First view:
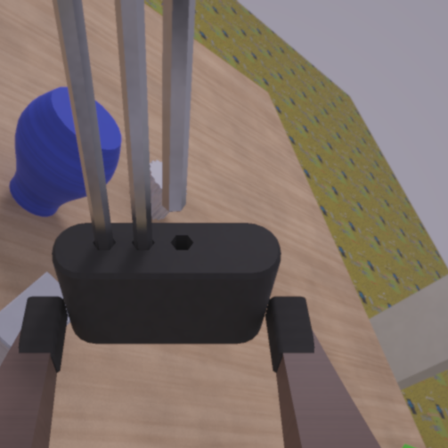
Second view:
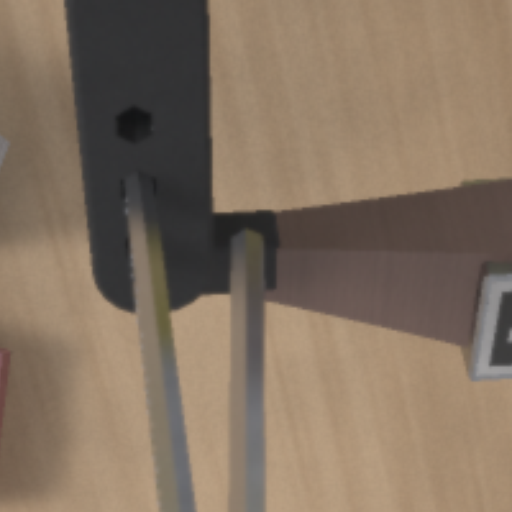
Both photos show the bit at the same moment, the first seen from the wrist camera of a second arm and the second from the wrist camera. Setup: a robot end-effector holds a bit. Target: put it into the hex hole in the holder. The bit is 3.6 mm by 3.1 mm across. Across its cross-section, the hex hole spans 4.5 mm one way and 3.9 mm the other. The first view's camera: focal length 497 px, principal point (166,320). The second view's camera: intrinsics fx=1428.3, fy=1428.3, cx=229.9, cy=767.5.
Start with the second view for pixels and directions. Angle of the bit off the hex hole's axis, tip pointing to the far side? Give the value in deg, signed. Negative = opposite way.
1
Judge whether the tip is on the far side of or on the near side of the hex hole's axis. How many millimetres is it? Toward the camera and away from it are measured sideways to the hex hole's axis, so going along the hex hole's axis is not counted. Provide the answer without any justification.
far side, 3 mm
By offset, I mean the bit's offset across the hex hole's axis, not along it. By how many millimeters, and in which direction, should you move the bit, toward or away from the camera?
3 mm toward the camera
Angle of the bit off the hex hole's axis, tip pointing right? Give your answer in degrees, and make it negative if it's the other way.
7
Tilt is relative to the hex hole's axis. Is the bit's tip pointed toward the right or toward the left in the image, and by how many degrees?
Toward the right, 7°
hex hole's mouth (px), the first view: (182,242)
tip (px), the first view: (173,206)
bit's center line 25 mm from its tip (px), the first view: (178,23)
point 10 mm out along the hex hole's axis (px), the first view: (183,204)
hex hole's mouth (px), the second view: (134,125)
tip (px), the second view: (247,243)
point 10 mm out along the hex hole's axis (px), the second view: (141,180)
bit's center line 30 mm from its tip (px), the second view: (247,448)
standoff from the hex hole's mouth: 19 mm
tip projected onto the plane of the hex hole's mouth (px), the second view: (227,135)
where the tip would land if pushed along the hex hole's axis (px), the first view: (172,283)
